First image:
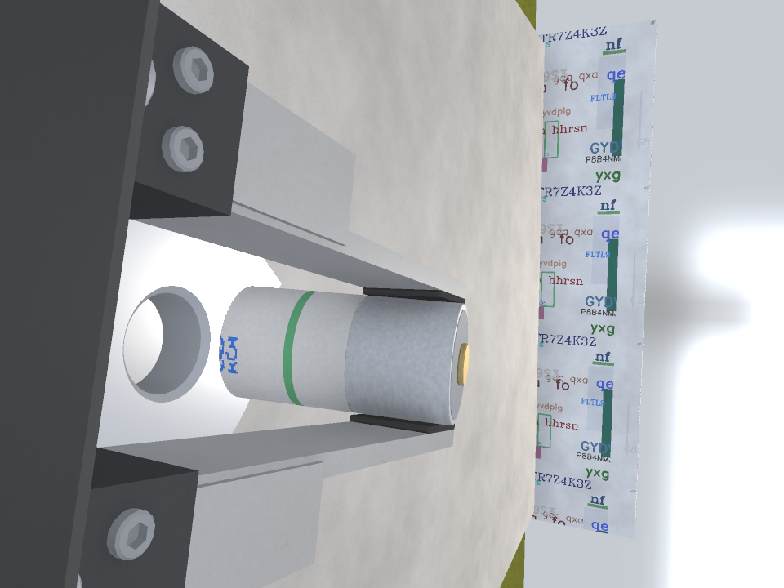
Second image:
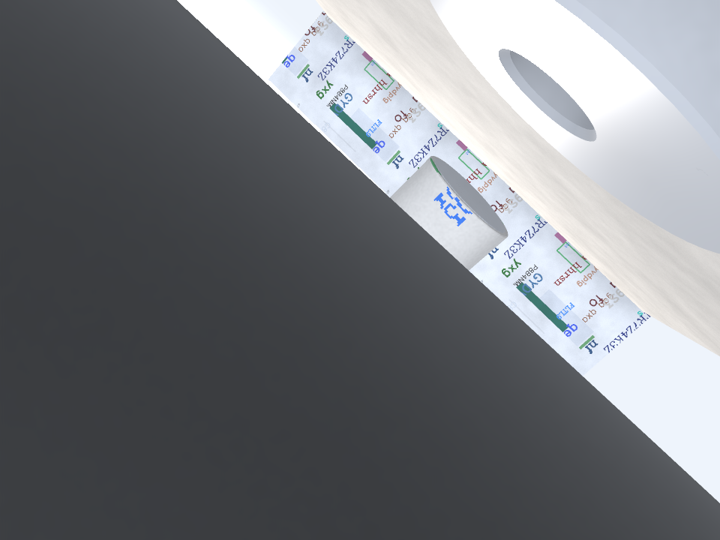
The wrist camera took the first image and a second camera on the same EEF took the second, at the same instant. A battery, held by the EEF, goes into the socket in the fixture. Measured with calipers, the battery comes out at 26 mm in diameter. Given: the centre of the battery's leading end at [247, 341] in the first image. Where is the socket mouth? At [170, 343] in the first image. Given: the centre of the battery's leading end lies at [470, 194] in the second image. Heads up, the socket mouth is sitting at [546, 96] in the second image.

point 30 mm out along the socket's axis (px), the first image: [266, 353]
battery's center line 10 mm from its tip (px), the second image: [439, 223]
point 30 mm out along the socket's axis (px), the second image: [453, 192]
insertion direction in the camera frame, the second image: [0.67, -0.71, -0.22]
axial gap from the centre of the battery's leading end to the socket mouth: 27.8 mm
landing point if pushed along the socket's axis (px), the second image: [560, 103]
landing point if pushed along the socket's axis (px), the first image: [157, 332]
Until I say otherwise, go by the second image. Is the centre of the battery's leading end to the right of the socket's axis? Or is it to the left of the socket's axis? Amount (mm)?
right, 3.3 mm
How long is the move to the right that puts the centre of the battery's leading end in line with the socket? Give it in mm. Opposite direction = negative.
-3.3
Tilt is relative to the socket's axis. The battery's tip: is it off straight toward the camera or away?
Toward, by 10°.
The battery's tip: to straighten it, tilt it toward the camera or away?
Away, by 10°.
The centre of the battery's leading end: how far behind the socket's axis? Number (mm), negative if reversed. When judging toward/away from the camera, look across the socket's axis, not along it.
-4.3
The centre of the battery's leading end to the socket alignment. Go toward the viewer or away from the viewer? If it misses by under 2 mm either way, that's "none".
away
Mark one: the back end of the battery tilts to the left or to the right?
left
